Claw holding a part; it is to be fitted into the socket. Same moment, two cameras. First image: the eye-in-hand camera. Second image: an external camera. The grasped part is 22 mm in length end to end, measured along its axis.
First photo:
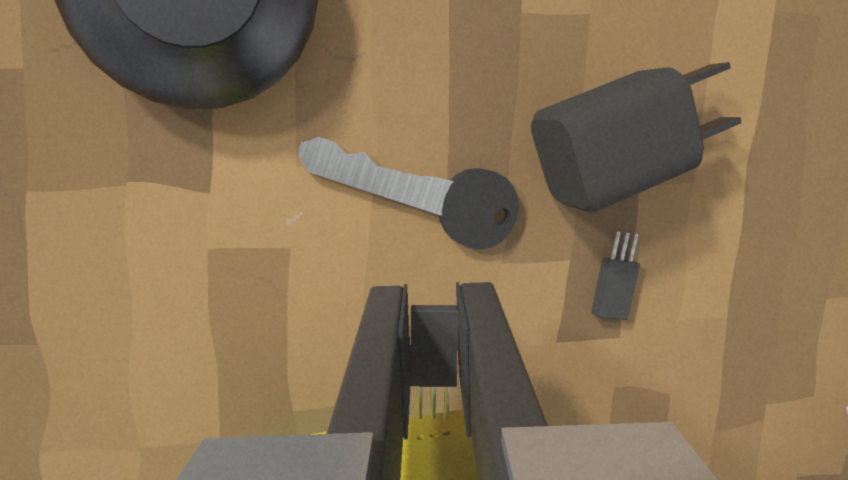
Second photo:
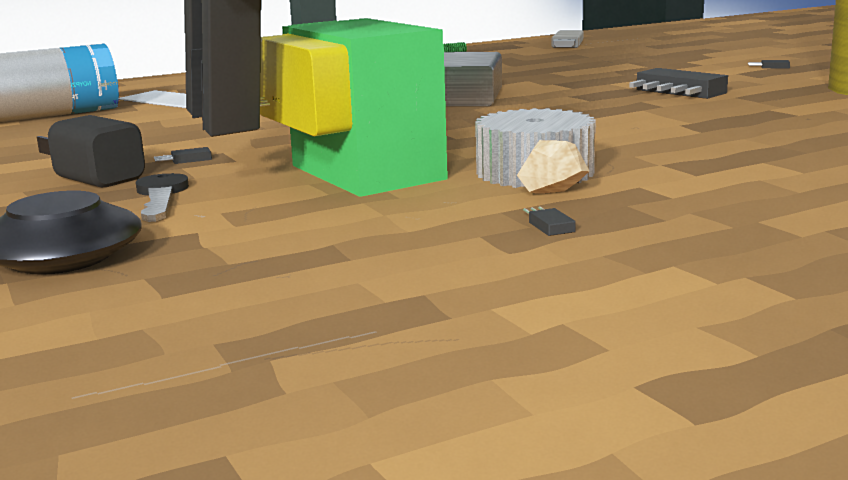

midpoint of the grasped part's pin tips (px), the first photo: (432, 418)
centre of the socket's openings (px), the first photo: (433, 435)
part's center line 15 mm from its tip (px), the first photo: (433, 342)
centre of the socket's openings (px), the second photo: (276, 99)
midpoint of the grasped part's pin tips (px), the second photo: (266, 101)
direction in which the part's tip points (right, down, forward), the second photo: [0.87, -0.19, 0.45]
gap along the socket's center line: 3.5 mm
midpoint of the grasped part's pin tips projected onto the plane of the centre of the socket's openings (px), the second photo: (276, 99)
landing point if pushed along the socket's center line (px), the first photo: (433, 434)
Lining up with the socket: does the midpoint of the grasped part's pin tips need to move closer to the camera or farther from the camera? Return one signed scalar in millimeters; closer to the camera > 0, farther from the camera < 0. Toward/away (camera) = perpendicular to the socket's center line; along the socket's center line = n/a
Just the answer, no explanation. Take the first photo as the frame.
0.1
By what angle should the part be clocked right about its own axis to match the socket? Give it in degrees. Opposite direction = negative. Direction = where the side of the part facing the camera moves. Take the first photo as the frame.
15
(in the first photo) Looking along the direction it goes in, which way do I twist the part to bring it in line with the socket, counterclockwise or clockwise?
Twist it 15° counterclockwise.
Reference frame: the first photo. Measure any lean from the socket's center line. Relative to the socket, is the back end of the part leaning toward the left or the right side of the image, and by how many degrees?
Toward the right side, 3 degrees
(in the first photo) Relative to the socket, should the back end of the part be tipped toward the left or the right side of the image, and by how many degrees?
Toward the left side, 3 degrees
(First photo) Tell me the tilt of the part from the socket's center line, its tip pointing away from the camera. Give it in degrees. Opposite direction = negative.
-1
